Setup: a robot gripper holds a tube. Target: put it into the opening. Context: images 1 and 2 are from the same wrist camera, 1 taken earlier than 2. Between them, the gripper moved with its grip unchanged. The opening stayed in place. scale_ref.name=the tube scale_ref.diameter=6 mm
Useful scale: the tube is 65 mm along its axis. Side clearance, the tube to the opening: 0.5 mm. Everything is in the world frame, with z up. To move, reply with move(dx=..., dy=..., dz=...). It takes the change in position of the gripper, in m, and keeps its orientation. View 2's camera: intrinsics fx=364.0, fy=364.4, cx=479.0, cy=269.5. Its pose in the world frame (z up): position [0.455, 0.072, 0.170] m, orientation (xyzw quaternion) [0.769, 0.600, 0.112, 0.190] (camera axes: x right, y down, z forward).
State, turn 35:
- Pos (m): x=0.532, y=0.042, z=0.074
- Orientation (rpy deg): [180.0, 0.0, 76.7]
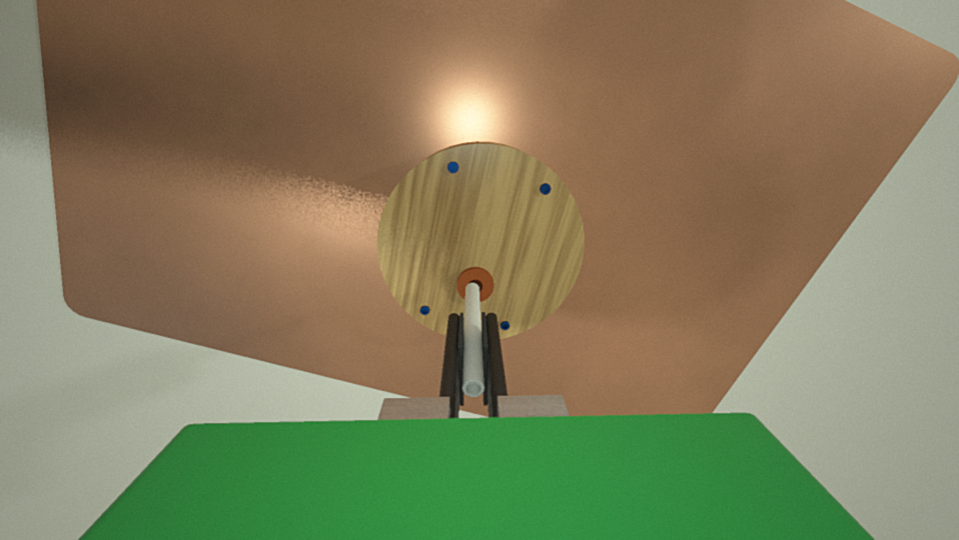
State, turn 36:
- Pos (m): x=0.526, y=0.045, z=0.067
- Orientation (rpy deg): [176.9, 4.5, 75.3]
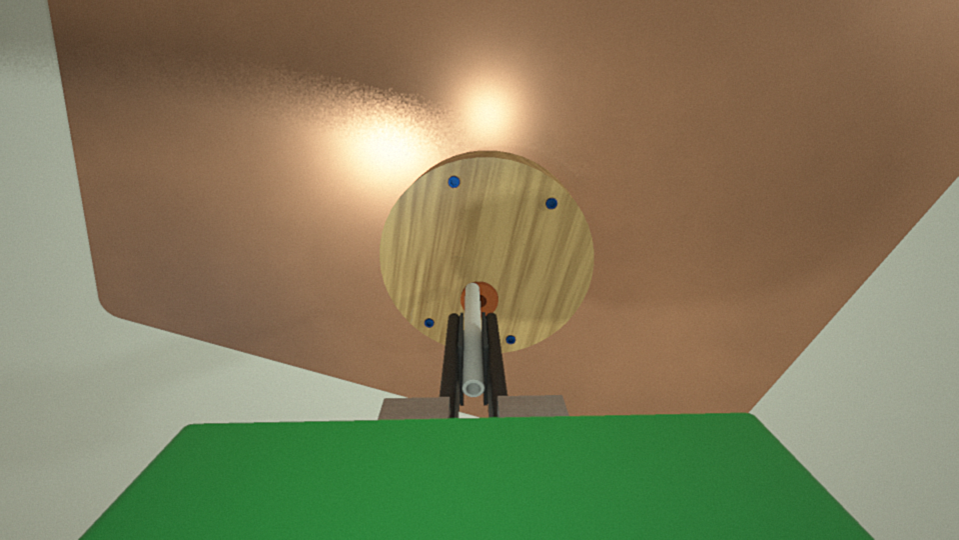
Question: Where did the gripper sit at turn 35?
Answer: x=0.532, y=0.042, z=0.074
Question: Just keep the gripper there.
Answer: move(dx=0.000, dy=0.000, dz=0.000)
